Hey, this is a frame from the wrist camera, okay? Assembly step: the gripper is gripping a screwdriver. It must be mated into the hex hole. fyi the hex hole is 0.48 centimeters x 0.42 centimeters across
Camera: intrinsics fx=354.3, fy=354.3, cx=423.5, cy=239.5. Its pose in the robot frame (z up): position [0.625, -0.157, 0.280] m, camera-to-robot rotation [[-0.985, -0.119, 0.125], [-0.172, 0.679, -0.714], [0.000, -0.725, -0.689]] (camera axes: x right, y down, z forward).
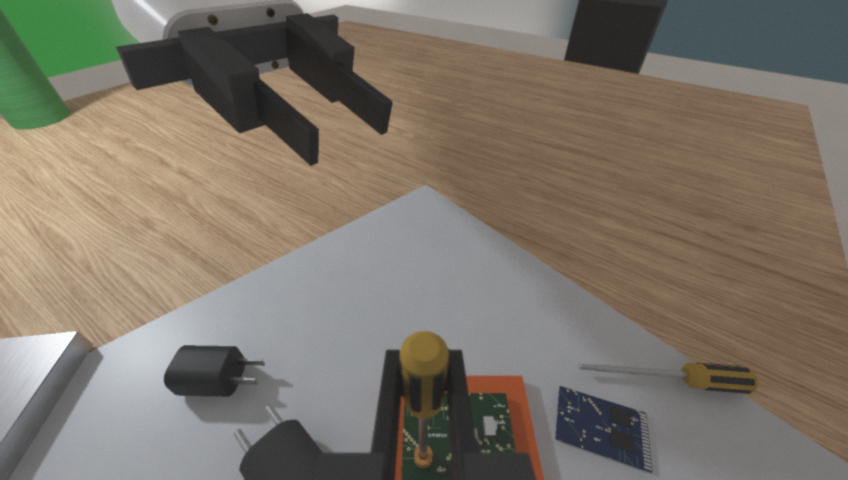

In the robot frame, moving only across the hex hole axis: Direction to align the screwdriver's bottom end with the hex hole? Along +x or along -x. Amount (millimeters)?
0.0 mm
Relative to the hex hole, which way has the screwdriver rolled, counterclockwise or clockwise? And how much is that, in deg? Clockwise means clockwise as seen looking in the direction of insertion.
Can't tell exactly from this view: somewhere between 4° clockwise and 26° counterclockwise. I'd look again from closer, or from another side.
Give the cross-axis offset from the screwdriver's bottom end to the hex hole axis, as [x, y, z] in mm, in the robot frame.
[0.0, 0.0, 0.0]
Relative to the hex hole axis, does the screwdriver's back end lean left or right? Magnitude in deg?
0°
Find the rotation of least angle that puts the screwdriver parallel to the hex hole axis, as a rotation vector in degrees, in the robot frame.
[0, 0, 0]
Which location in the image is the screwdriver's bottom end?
[423, 453]
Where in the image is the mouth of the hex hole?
[423, 454]
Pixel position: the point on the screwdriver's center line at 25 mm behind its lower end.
[423, 437]
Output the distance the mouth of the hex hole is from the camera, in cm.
21.9 cm
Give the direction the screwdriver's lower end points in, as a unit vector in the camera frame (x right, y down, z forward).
[0.00, 0.72, 0.69]
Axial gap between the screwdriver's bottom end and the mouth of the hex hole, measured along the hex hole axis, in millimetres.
1.3 mm
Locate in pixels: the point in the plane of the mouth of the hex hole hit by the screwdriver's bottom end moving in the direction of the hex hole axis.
[423, 454]
